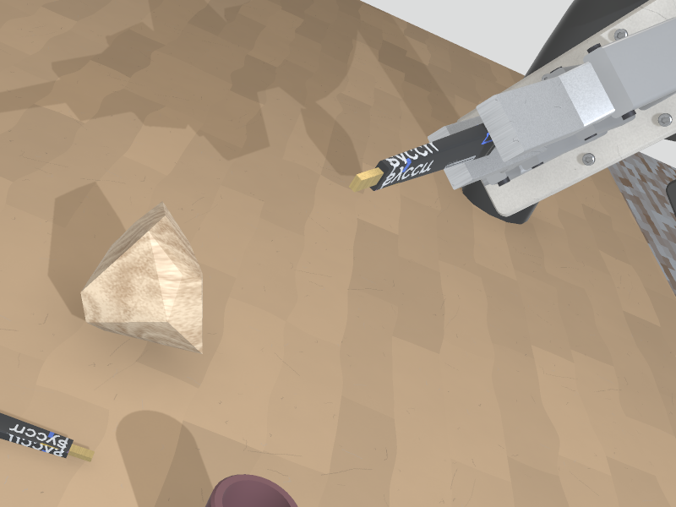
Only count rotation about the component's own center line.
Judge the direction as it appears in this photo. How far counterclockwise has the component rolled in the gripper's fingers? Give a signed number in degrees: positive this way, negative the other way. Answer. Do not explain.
+21
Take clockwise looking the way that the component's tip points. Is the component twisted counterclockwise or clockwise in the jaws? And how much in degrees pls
clockwise, 21°
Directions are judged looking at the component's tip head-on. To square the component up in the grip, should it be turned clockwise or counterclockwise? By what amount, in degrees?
clockwise, 21°
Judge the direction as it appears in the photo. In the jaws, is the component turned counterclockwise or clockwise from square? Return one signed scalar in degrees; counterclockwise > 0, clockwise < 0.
+21
